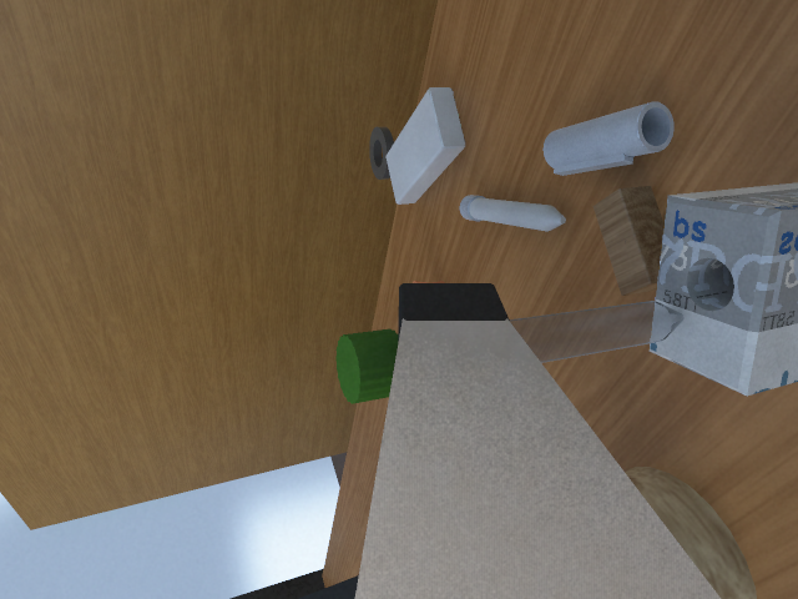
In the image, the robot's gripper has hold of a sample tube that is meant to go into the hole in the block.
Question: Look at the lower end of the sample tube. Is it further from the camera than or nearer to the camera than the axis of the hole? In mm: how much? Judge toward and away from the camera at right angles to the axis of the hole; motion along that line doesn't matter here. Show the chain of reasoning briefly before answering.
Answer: Tip at (679, 317), hole at (709, 284)
Gap along the axis ≈ 0.3 mm
Pushed straight in, it lands at (680, 317)
Its miss has a component of 36.4 px further from the camera
Scale that way ≈ 3.7 px/mm
Offset = 36.4 / 3.7 = 9.8 mm
Final answer: further, 9.8 mm
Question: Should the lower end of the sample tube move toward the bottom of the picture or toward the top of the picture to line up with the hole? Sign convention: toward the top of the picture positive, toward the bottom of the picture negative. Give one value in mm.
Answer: 6.1
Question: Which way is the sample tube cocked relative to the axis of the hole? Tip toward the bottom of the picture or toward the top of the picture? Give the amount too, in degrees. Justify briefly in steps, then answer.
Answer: Tip at (679, 317)
50 mm back along its center line: (505, 344)
If it were straight, that would be at (495, 354)
The difference has a component of 8.5 px toward the top of the picture
At about 5.04 px/mm, that's 8.5 / 5.04 = 1.7 mm
Its tail end leans asin(1.7 / 50) = 2° that way, so its tip points toward the bottom of the picture
Final answer: down, 2°
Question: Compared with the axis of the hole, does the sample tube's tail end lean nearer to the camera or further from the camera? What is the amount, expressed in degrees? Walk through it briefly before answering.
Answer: If it were straight, the sample tube would be seen about 43° from end-on
It's seen about 38° from end-on
Its tail end leans 43 - 38 = 5° nearer to the camera, so its tip points further from the camera
Final answer: nearer, 5°
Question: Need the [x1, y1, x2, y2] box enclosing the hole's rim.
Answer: [686, 258, 734, 310]
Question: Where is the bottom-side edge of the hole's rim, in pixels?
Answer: (715, 310)
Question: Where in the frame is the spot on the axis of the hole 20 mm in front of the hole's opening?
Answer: (639, 297)
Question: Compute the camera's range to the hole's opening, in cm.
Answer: 13.9 cm
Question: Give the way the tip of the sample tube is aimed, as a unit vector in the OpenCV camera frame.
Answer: [0.90, -0.09, 0.42]
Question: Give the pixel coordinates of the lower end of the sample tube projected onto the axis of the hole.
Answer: (708, 284)
